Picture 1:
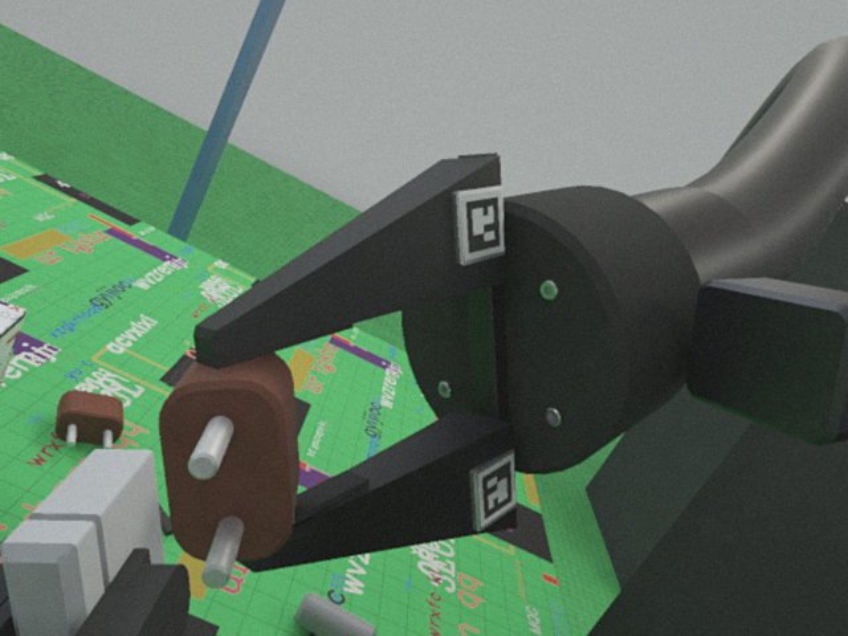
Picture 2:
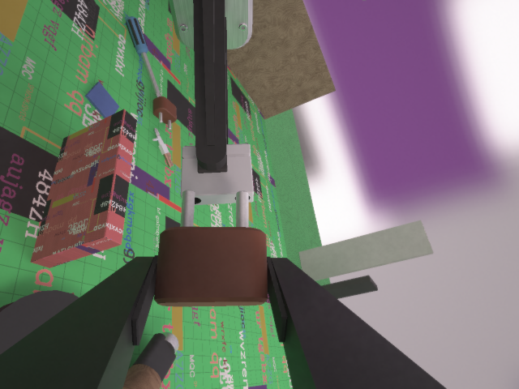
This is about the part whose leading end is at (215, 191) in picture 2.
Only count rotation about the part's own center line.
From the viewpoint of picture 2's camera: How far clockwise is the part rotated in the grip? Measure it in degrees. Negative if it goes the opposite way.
-3

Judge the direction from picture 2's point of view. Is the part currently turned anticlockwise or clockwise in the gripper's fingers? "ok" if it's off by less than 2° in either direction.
anticlockwise

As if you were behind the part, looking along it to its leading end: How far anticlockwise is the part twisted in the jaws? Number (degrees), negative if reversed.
3

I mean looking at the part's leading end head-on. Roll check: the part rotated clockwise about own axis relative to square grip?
yes

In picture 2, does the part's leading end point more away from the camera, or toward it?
away
